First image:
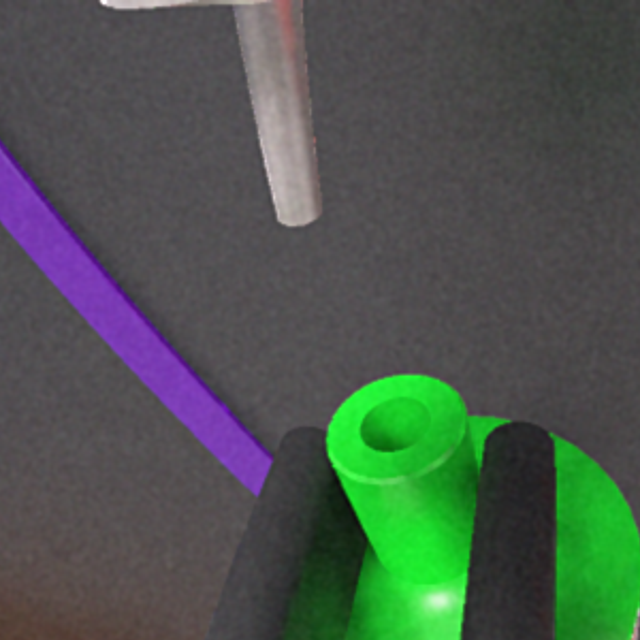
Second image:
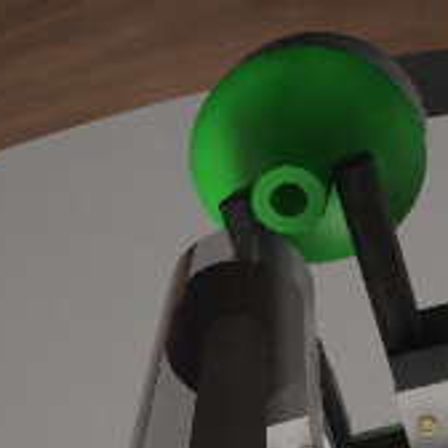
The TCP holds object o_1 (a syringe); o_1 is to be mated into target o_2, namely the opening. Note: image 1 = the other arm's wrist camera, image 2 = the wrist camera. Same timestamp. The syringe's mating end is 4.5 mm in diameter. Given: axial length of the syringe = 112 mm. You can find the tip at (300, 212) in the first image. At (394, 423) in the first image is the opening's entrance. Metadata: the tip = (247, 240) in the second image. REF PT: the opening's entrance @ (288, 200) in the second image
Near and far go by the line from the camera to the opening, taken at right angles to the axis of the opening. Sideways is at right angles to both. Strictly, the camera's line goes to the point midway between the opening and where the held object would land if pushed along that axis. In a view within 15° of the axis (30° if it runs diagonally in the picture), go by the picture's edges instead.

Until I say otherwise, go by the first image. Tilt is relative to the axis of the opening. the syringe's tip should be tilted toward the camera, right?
yes

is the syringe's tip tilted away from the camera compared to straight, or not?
yes

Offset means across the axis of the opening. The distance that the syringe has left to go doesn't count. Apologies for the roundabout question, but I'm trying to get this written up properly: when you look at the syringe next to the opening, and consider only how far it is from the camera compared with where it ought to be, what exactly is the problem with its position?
It's too far from the camera

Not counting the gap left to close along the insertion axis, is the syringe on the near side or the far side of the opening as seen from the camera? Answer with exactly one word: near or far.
far

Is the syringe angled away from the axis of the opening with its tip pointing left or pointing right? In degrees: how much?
left, 6 deg

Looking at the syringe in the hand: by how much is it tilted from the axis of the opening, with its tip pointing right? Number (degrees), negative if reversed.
-6

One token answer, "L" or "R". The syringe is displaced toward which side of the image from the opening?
L
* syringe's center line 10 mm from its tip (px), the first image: (281, 100)
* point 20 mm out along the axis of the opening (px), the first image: (340, 255)
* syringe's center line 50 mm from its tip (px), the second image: (231, 397)
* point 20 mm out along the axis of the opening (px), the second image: (272, 239)
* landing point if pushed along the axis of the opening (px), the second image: (268, 194)
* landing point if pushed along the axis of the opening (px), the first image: (367, 408)
